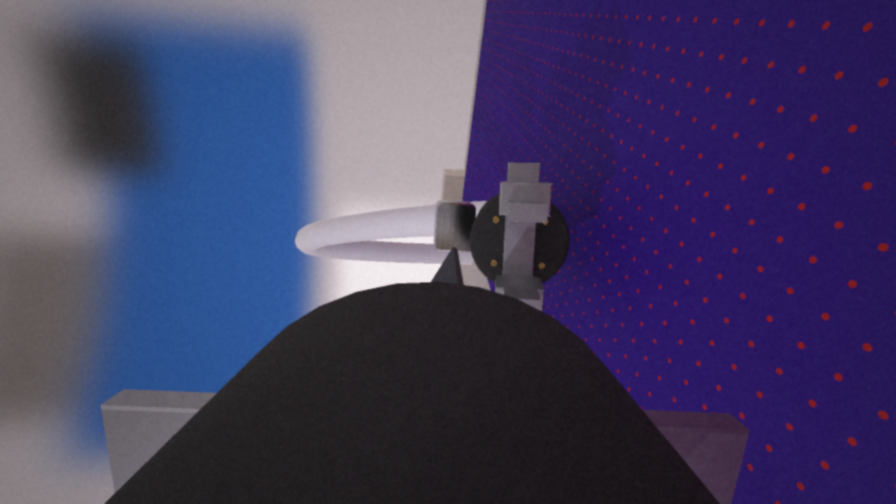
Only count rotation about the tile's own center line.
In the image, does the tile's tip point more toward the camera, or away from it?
away
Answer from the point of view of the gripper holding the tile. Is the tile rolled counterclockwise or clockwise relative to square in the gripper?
clockwise
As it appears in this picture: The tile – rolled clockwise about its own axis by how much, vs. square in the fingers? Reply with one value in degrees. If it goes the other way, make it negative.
29.1
